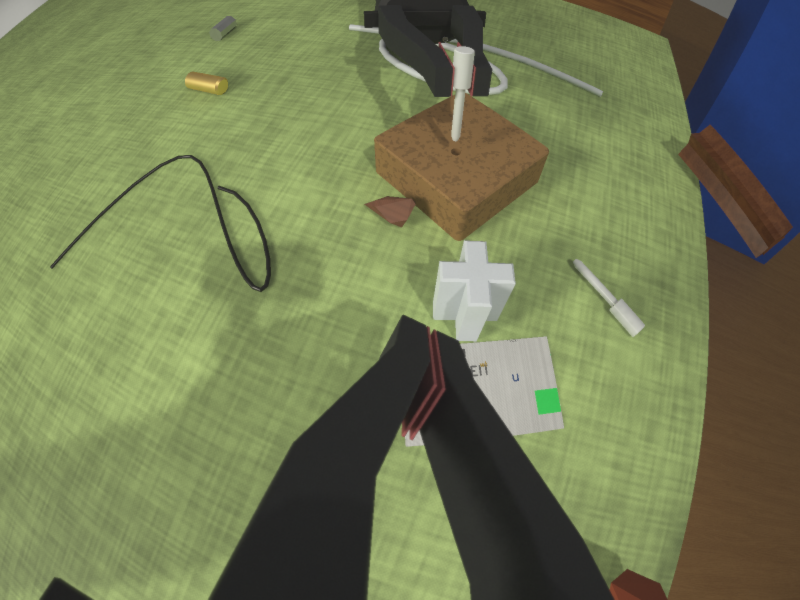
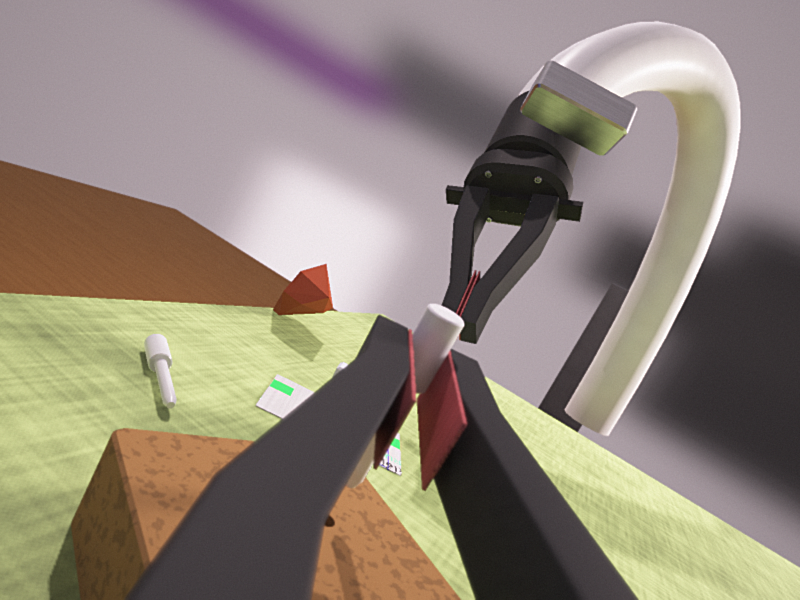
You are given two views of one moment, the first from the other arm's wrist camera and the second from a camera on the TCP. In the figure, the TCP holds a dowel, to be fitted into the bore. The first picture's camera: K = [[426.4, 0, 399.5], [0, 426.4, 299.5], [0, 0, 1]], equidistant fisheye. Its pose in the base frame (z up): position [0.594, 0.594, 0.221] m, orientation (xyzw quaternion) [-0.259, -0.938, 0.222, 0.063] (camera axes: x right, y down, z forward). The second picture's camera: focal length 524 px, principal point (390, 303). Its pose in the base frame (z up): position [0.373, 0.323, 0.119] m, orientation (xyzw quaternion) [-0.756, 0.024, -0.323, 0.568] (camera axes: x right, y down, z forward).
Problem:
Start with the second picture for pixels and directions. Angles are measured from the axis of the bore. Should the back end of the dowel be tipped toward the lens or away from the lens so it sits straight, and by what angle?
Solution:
Away from the lens, 8°
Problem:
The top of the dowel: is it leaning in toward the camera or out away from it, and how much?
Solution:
In toward the camera, 8 degrees
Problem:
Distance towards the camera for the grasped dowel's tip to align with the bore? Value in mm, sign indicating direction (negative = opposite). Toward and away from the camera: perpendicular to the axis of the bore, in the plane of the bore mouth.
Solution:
2
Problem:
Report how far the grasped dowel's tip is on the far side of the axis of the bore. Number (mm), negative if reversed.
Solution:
2
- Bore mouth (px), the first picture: (455, 151)
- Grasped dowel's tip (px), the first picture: (455, 139)
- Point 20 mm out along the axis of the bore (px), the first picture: (459, 128)
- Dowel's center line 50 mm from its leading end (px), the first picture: (462, 66)
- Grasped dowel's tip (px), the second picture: (350, 484)
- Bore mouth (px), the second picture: (325, 519)
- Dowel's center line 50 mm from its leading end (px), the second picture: (428, 346)
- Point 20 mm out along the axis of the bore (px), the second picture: (355, 463)
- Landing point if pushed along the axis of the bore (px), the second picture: (331, 518)
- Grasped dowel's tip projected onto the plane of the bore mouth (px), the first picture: (453, 154)
